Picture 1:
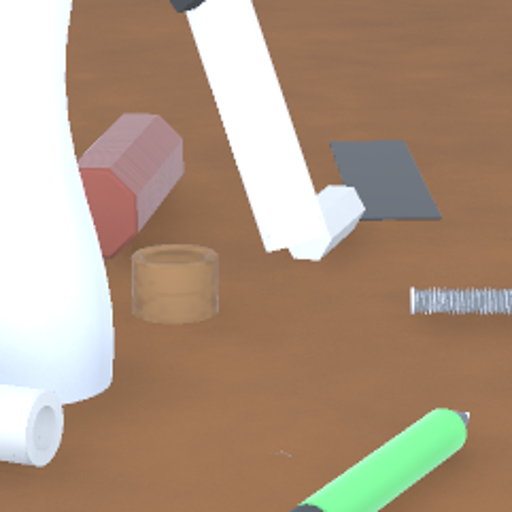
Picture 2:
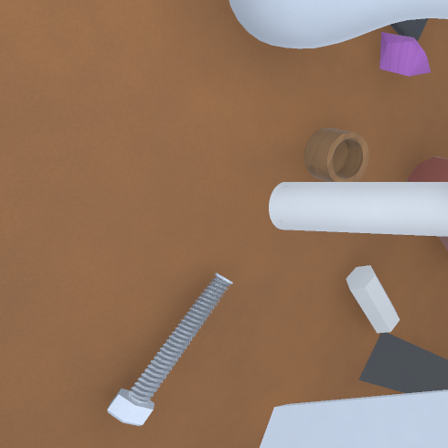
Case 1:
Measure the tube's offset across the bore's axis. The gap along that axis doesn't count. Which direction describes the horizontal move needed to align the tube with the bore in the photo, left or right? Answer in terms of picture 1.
Left
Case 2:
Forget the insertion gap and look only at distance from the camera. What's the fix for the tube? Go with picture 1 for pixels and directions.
Move it away from the camera.
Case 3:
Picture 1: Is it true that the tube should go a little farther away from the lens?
Yes
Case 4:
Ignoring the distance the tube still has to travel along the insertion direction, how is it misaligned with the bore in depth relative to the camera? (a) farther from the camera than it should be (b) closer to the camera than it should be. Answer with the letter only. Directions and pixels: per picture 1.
b
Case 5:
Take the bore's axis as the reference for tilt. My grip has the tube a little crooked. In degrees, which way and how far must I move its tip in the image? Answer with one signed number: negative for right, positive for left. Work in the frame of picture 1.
18°
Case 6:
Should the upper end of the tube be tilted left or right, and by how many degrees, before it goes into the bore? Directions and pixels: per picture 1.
Right, 18 degrees
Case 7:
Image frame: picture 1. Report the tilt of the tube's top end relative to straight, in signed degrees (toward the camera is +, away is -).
-10°
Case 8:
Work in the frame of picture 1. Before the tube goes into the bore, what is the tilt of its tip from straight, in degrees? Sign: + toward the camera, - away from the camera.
+10°
